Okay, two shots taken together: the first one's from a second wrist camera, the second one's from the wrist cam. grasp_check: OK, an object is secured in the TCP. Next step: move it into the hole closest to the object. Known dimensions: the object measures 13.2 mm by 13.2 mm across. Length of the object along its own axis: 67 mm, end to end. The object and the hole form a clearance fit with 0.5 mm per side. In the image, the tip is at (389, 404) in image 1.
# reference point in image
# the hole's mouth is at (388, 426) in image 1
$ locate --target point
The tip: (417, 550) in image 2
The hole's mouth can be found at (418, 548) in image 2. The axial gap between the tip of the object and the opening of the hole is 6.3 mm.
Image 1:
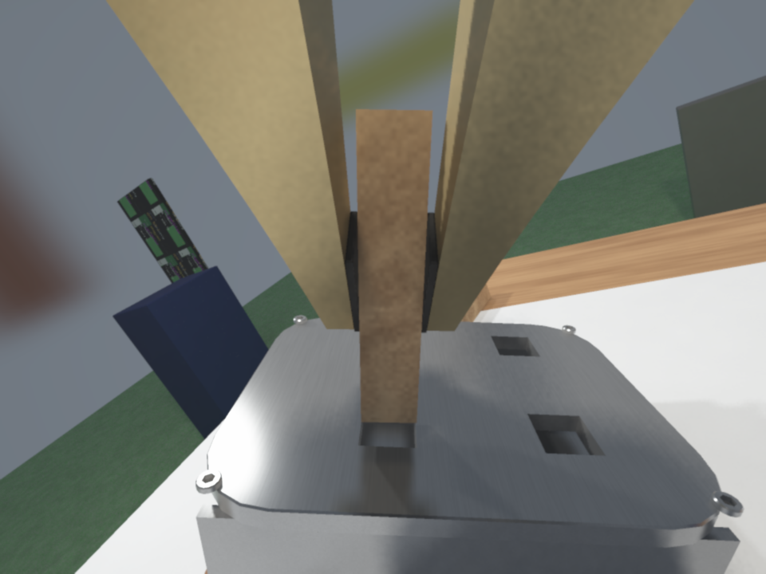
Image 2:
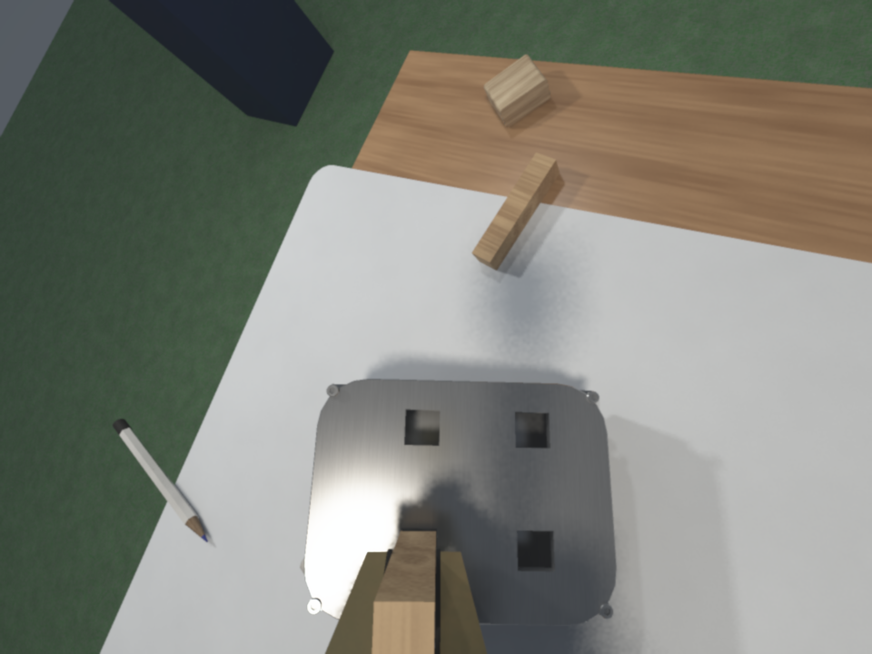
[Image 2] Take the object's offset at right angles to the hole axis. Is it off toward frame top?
Yes
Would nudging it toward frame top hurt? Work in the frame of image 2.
Yes
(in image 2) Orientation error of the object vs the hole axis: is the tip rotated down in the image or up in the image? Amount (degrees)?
Up, 1 deg
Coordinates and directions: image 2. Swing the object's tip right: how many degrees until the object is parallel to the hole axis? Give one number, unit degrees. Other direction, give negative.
-1
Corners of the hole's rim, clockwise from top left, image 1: (363, 407), (414, 409), (416, 448), (358, 445)
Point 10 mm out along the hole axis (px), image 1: (389, 393)
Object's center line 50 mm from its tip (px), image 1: (392, 204)
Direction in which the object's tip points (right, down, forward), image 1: [-0.01, 0.93, 0.37]
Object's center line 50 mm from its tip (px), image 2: (408, 604)
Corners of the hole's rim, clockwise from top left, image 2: (400, 528), (437, 528), (436, 569), (398, 568)
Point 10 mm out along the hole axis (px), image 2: (417, 555)
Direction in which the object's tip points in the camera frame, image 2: [-0.01, 0.23, 0.97]
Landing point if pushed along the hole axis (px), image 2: (418, 546)
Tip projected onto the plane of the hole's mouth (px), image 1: (388, 424)
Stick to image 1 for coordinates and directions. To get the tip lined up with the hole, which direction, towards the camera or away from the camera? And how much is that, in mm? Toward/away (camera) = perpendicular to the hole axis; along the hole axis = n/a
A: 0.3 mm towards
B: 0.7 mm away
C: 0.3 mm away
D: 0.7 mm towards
D
